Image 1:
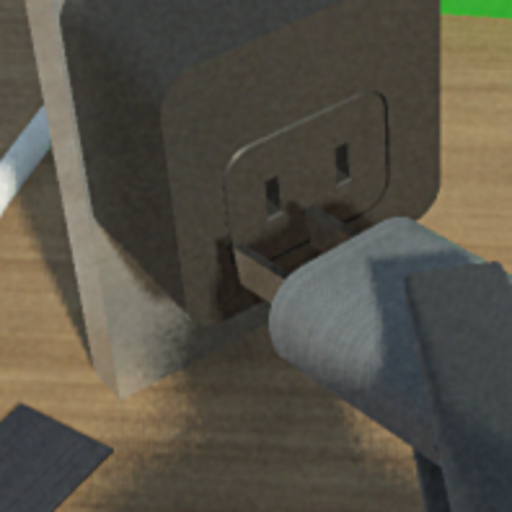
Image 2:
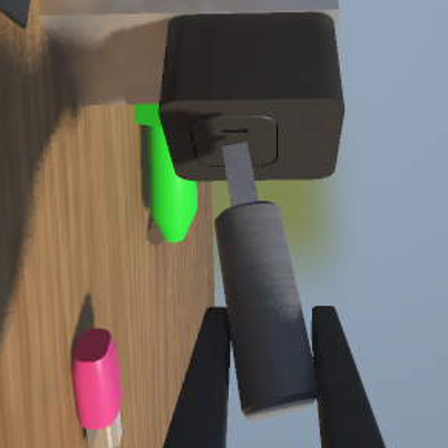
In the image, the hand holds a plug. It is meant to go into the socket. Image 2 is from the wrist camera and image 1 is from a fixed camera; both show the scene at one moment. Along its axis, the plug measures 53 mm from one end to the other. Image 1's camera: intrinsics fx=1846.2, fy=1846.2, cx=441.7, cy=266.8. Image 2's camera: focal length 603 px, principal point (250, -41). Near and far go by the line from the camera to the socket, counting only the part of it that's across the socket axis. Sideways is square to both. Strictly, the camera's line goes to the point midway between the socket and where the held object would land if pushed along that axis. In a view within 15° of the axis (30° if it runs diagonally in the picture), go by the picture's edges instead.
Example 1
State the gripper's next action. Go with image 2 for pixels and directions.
Swing the plug's back end 11° left and 2° to the near side, pivoting on its tip. Move the plug 12.5 mm to the far side. Then guide it straight in.
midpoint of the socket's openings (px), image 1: (309, 180)
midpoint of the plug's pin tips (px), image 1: (275, 243)
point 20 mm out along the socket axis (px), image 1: (389, 250)
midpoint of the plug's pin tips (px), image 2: (235, 154)
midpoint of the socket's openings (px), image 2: (235, 143)
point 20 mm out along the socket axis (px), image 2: (233, 215)
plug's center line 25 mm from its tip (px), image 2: (254, 258)
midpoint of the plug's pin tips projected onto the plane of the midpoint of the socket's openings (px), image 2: (235, 121)
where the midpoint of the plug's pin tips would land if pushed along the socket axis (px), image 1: (240, 210)
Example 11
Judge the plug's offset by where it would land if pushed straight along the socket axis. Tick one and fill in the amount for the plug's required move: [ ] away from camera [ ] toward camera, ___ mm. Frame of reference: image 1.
Away from camera, 7.2 mm
